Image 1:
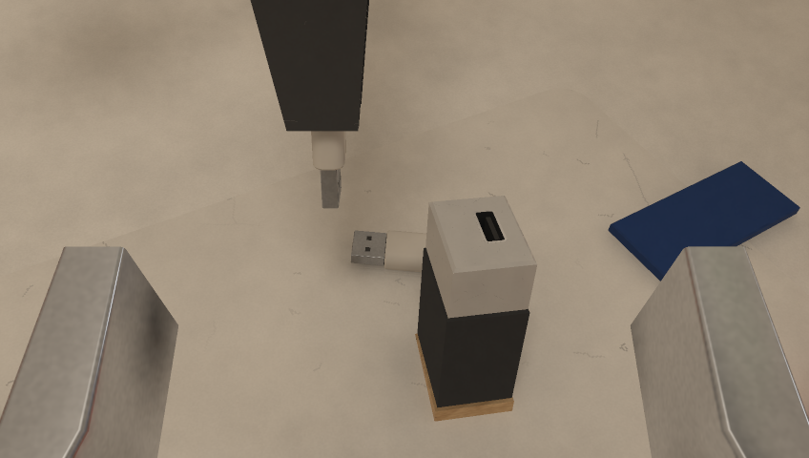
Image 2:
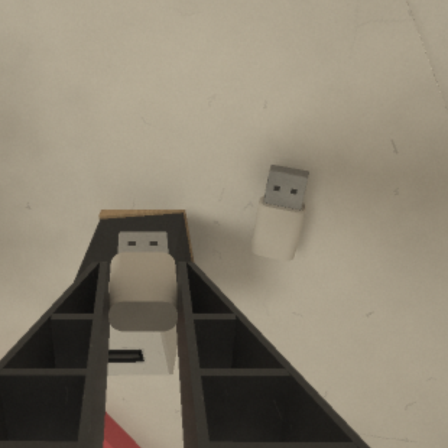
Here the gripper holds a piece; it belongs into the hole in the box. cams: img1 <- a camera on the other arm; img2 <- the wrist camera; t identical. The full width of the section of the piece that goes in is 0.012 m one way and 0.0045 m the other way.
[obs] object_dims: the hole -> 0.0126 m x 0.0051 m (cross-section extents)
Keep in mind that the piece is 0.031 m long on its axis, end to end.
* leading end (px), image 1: (331, 198)
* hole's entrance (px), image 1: (489, 226)
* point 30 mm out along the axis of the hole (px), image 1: (503, 133)
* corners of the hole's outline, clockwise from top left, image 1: (475, 212), (492, 211), (505, 240), (487, 241)
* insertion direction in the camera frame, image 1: [-0.04, 0.76, 0.64]
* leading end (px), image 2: (142, 239)
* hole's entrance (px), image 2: (122, 356)
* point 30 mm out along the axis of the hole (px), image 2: (100, 436)
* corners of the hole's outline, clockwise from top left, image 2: (100, 350), (141, 349), (144, 362), (103, 362)
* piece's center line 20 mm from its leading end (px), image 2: (143, 285)
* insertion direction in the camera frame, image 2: [0.18, -0.55, 0.82]
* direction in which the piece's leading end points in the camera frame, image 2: [0.02, -0.53, 0.85]
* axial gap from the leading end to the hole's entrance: 3.0 mm
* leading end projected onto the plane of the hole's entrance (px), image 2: (144, 232)
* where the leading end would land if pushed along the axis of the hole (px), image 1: (332, 206)
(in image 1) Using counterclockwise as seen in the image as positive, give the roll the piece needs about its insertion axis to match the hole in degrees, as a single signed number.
10
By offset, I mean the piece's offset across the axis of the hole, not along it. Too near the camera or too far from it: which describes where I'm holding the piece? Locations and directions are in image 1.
Too far from it.
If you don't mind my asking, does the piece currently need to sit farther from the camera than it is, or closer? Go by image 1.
closer
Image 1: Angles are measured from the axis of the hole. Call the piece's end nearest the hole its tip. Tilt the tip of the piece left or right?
Left
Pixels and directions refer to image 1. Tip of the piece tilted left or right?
Right
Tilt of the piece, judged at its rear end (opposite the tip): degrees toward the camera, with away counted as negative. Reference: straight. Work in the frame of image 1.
-9°
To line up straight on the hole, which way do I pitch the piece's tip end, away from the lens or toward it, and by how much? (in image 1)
Away from the lens, 9°
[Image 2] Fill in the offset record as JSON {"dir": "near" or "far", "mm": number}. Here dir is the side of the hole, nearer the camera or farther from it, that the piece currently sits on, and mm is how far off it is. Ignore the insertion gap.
{"dir": "near", "mm": 44.1}
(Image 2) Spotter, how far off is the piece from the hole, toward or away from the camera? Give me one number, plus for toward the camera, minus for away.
+44.1 mm
